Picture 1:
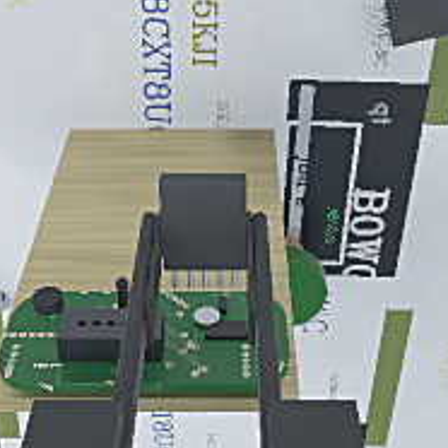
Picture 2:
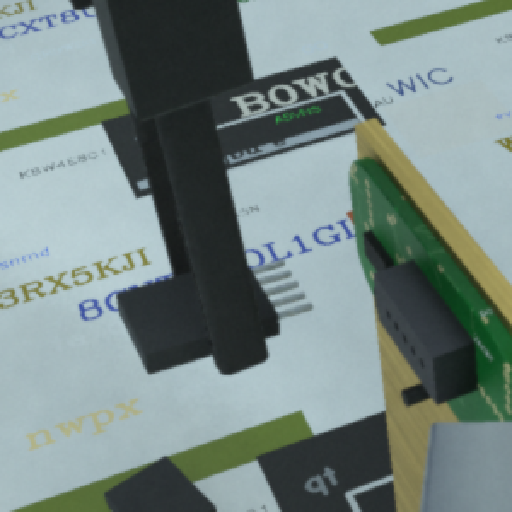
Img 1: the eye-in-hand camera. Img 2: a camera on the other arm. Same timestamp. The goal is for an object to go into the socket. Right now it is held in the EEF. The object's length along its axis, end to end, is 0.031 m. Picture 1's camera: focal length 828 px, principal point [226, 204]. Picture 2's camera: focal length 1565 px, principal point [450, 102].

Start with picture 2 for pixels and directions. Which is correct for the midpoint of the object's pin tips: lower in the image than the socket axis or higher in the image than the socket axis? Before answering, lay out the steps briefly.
Tip at [297, 283], socket at [404, 337]
Gap along the axis ≈ 11.0 mm
Pushed straight in, it lands at [353, 264]
Its miss has a component of 86.1 px up in the image
Scale that way ≈ 5.61 px/mm
Offset = 86.1 / 5.61 = 15.3 mm
Final answer: Higher
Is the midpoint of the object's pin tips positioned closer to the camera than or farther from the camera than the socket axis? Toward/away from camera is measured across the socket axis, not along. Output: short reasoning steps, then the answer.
Picture 2: tip at [297, 283], socket at [404, 337]
Picture 1: tip at [205, 287], socket at [110, 322]
Let g be the gap along the axis, d the offset away from picture 2's camera, and s the offset downward in picture 2
s ≈ -15.3 mm
In picture 2 it looks 15.0 mm out along the axis: 0.97 g + 0.26 d + 0.01 s = 15.0
In picture 1 it looks 22.7 mm across the axis (right is positive): 0.85 d - 0.52 s = 22.7
Solving: g = 11.0 mm, d = 17.3 mm
Final answer: Farther
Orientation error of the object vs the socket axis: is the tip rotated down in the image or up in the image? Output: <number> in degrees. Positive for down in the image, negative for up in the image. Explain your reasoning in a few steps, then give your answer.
Tip at [297, 283]
30 mm back along its center line: [137, 331]
If it were straight, that would be at [138, 338]
The difference has a component of 7.1 px up in the image
At about 5.71 px/mm, that's 7.1 / 5.71 = 1.2 mm
Its tail end leans asin(1.2 / 30) = 2° that way, so its tip points down in the image
Final answer: 2
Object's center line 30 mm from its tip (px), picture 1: [203, 182]
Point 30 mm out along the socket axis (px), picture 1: [100, 221]
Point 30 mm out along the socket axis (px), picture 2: [241, 397]
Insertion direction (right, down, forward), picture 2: [0.90, -0.28, 0.33]
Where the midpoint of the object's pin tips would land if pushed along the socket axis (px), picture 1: [206, 322]
